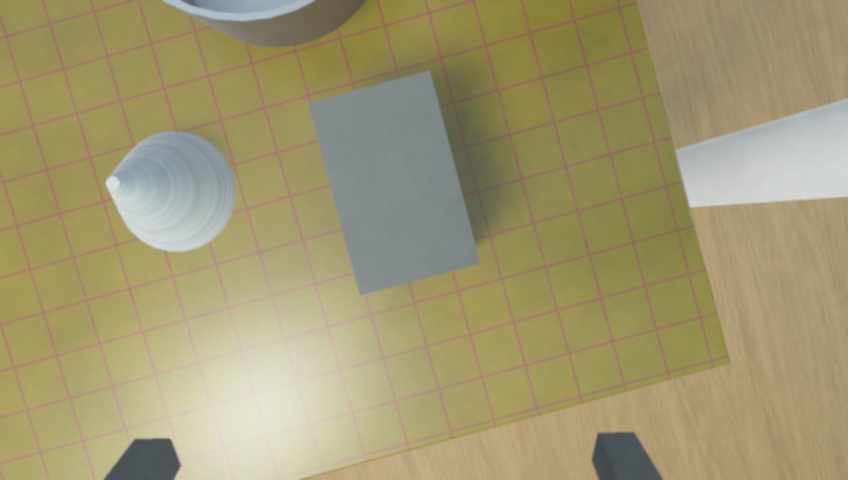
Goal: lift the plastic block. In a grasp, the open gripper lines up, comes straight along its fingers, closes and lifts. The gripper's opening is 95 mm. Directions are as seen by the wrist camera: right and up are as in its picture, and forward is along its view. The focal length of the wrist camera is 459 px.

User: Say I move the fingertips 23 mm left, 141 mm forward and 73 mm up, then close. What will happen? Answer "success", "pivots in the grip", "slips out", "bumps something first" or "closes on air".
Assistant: bumps something first
